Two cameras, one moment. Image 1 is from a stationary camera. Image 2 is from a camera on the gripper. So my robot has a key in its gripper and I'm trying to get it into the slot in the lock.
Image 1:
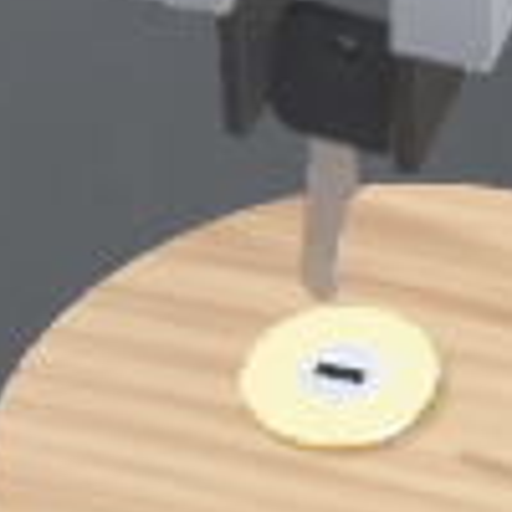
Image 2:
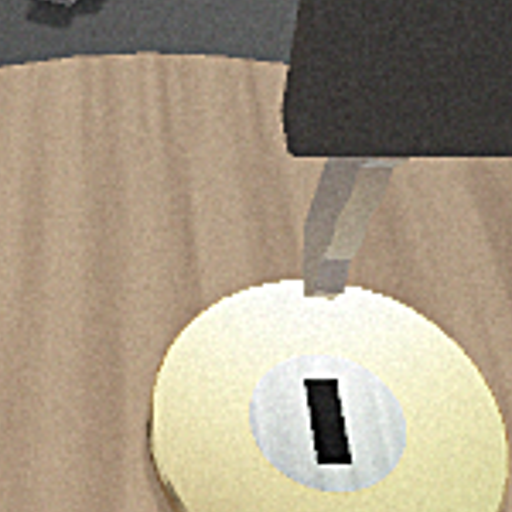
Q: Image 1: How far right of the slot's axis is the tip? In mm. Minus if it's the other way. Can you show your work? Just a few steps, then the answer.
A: Tip at (323,297), slot at (340,373)
Gap along the axis ≈ 18.6 mm
Pushed straight in, it lands at (333,385)
Its miss has a component of 8.4 px left
Scale that way ≈ 6.41 px/mm
Offset = 8.4 / 6.41 = 1.3 mm
So: -1.3
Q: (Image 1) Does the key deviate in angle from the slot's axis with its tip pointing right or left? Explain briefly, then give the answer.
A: Tip at (323,297)
50 mm back along its center line: (349,26)
If it were straight, that would be at (295,28)
The difference has a component of 54.0 px right
At about 7.28 px/mm, that's 54.0 / 7.28 = 7.4 mm
Its back end leans asin(7.4 / 50) = 9° that way, so its tip points left
So: Left
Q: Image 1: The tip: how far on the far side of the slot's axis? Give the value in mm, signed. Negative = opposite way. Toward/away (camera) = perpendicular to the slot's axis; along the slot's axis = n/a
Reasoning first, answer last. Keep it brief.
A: Image 1: tip at (323,297), slot at (340,373)
Image 2: tip at (317,286), slot at (327,420)
Let g be the gap along the axis, d the offset away from image 1's camera, and s the offset to the right in image 1
s ≈ -1.3 mm
In image 1 it looks 11.5 mm out along the axis: 0.72 g + 0.69 d = 11.5
In image 2 it looks -2.9 mm across the axis (right is positive): 0.73 d + 0.68 s = -2.9
Solving: g = 18.6 mm, d = -2.8 mm
So: -2.8
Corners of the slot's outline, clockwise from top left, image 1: (318,361), (368,371), (362,384), (311,374)
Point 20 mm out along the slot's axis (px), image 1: (330,277)
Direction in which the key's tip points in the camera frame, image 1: [-0.10, 0.66, 0.75]
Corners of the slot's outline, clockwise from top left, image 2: (303,379), (336,378), (352,463), (316,464)
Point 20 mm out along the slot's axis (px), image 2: (359,275)
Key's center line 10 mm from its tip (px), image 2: (344,215)
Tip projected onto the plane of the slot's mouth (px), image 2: (292,419)
